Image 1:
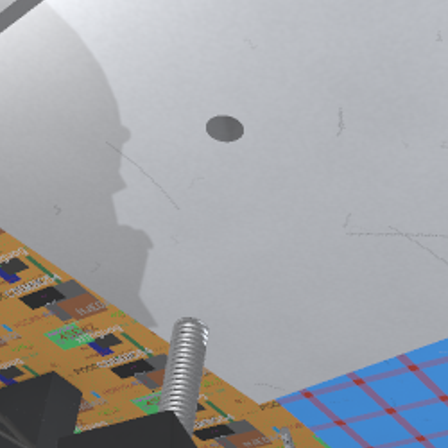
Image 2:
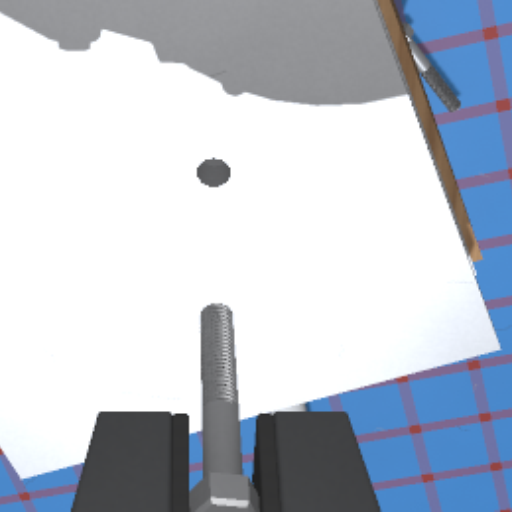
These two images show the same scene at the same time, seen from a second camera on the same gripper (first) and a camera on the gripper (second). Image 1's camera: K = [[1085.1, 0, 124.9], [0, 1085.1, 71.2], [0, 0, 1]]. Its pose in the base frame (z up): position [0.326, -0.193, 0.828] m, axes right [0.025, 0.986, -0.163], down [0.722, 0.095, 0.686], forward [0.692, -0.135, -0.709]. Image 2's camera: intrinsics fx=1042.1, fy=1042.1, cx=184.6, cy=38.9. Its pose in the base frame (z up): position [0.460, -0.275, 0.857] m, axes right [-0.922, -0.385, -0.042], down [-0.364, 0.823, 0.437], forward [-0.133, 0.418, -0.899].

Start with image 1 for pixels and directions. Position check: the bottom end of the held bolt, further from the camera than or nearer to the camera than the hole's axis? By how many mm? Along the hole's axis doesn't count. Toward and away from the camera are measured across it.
1 mm nearer
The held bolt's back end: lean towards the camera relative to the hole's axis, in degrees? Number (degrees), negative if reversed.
2
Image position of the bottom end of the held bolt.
(191, 327)
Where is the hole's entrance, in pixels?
(224, 128)
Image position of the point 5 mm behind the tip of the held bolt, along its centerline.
(184, 366)
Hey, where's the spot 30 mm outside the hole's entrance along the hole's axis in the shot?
(198, 325)
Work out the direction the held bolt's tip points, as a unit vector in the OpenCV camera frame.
[0.18, -0.66, 0.73]
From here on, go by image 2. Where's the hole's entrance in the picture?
(213, 172)
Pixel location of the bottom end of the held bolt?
(216, 315)
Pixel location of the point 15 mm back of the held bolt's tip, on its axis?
(220, 412)
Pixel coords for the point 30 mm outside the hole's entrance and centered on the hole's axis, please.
(209, 313)
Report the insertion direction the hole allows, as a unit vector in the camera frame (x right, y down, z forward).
[0.04, -0.44, 0.90]
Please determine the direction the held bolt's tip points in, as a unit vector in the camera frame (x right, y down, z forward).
[0.00, -0.43, 0.90]
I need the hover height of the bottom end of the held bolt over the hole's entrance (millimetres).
31
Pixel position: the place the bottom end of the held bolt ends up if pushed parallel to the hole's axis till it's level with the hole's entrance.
(219, 170)
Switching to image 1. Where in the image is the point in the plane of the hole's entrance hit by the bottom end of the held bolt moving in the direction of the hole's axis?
(219, 124)
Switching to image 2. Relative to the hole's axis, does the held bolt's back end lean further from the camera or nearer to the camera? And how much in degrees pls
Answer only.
0 deg
